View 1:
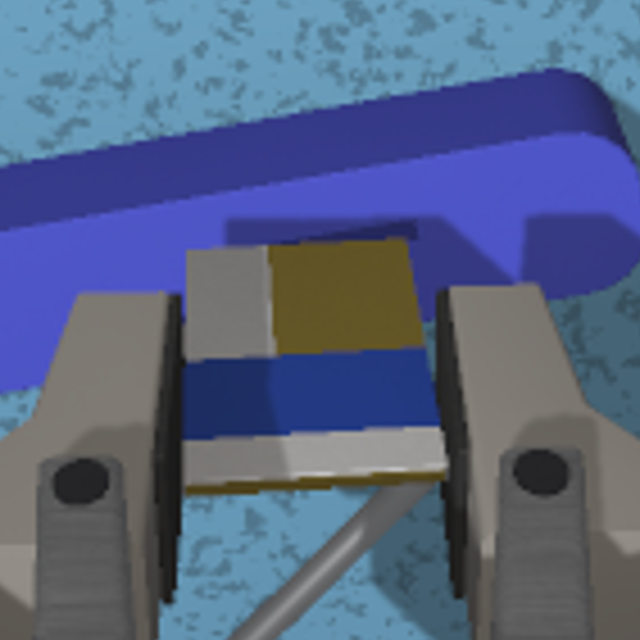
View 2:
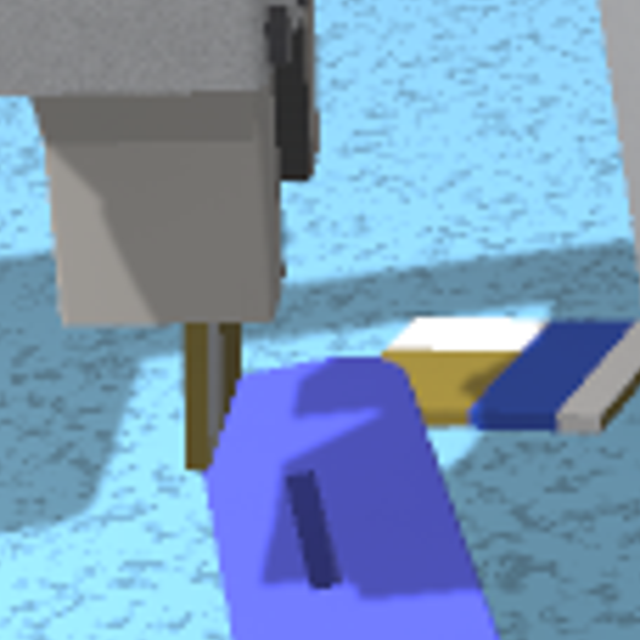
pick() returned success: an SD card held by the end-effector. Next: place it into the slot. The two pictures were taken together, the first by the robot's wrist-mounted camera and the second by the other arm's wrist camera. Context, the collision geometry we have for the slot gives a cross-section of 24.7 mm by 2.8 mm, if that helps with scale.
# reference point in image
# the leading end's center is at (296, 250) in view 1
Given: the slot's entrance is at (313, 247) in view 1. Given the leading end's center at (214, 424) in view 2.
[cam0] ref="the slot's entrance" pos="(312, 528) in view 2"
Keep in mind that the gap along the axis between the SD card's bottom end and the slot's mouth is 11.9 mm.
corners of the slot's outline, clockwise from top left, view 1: (208, 254), (414, 218), (419, 239), (213, 275)
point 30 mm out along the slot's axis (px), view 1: (309, 405)
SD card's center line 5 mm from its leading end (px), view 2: (213, 370)
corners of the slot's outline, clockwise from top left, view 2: (284, 476), (314, 470), (343, 584), (311, 591)
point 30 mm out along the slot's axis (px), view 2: (252, 215)
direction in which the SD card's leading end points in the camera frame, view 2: [0.02, 0.96, 0.28]
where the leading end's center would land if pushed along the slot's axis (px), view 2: (238, 545)
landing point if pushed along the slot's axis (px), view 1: (298, 196)
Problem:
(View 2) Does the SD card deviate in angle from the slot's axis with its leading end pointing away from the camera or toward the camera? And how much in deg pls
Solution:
toward, 3 degrees
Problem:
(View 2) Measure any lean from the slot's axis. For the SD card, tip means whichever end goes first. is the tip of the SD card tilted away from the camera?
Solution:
no
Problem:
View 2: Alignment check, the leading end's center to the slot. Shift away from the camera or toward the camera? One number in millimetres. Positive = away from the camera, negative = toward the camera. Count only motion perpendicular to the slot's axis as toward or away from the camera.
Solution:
0.4
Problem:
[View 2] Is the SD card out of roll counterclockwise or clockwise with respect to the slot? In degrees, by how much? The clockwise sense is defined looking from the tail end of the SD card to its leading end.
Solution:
clockwise, 11 degrees
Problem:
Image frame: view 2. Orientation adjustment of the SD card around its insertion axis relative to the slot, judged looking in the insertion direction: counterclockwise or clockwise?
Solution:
counterclockwise
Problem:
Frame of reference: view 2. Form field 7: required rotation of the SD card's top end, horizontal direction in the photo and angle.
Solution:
Left, 10°
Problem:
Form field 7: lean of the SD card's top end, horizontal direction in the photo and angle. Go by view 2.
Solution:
Right, 10°
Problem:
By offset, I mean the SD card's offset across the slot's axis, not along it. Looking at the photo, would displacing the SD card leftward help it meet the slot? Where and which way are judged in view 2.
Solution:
No
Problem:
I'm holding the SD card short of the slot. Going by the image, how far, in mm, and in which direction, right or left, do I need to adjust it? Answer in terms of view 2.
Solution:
6.8 mm, right
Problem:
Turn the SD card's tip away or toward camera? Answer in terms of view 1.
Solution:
away
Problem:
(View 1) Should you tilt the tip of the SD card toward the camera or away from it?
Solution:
away
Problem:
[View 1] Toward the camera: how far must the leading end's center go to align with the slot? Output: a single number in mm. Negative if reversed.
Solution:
-6.6
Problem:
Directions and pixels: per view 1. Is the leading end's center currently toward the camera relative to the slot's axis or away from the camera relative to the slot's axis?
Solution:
toward
